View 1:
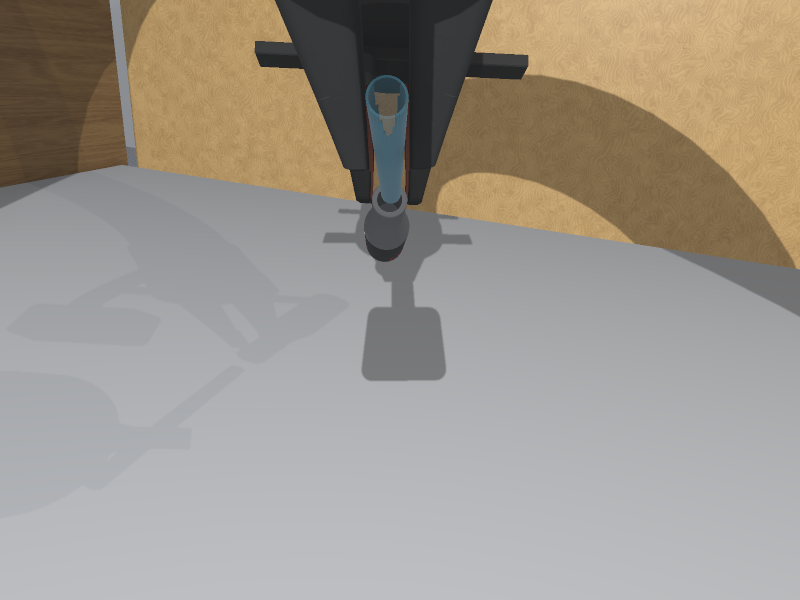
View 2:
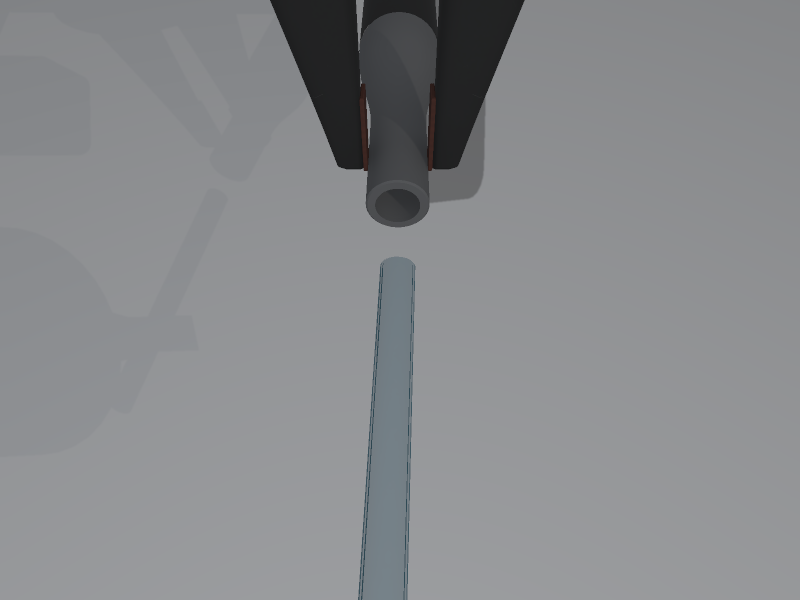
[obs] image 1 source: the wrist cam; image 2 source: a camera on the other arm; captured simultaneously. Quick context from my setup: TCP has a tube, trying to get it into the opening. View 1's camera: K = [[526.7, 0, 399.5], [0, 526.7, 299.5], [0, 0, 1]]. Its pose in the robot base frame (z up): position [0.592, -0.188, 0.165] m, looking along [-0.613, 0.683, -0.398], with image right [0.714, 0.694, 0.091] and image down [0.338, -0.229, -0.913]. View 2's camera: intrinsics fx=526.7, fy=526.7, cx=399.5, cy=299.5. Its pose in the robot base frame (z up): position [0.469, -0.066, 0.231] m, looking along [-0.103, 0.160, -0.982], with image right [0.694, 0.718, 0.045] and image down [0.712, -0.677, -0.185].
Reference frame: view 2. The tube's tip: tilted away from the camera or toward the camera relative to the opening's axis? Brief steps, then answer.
If it were straight, the tube would be seen about 50° from end-on
It's seen about 55° from end-on
Its rear end leans 55 - 50 = 5° away from the camera, so its tip points toward the camera
So: Toward

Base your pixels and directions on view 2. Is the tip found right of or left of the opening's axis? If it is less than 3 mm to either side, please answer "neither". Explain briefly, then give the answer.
Tip at [397, 267], opening at [397, 206]
Gap along the axis ≈ 17.1 mm
Pushed straight in, it lands at [398, 210]
Its miss has a component of 0.6 px right
Scale that way ≈ 4.31 px/mm
Offset = 0.6 / 4.31 = 0.1 mm
So: neither

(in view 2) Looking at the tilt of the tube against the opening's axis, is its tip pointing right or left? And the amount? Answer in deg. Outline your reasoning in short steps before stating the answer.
Tip at [397, 267]
50 mm back along its center line: [386, 515]
If it were straight, that would be at [395, 510]
The difference has a component of 9.3 px left
At about 6.21 px/mm, that's 9.3 / 6.21 = 1.5 mm
Its rear end leans asin(1.5 / 50) = 2° that way, so its tip points right
So: Right, 2°

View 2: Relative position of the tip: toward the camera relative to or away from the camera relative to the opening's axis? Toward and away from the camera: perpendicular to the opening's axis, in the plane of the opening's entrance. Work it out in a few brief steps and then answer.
View 2: tip at [397, 267], opening at [397, 206]
View 1: tip at [390, 193], opening at [389, 199]
Let g be the gap along the axis, d the offset away from view 2's camera, and s the offset to the right in view 2
s ≈ 0.1 mm
In view 2 it looks 12.9 mm out along the axis: 0.69 g + 0.73 d = 12.9
In view 1 it looks 2.3 mm out along the axis: 0.22 g - 0.97 d + 0.07 s = 2.3
Solving: g = 17.1 mm, d = 1.5 mm
So: Away
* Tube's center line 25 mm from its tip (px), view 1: [390, 182]
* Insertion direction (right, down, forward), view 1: [-0.04, 0.04, 1.00]
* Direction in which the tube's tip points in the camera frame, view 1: [-0.01, -0.05, 1.00]
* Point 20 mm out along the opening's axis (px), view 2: [397, 273]
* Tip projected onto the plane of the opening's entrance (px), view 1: [389, 203]
